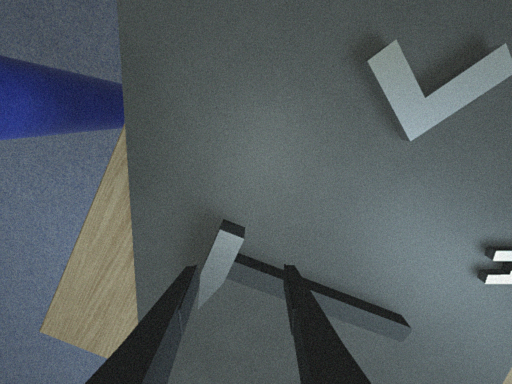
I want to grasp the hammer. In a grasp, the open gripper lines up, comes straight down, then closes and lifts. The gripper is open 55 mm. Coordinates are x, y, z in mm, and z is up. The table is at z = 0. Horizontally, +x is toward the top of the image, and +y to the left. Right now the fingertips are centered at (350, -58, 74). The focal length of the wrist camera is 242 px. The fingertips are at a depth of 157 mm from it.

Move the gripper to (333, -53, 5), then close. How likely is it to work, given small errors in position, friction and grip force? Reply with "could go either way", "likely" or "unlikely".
could go either way

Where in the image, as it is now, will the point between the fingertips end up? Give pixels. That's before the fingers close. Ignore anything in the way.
(240, 243)

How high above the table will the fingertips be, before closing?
5 mm
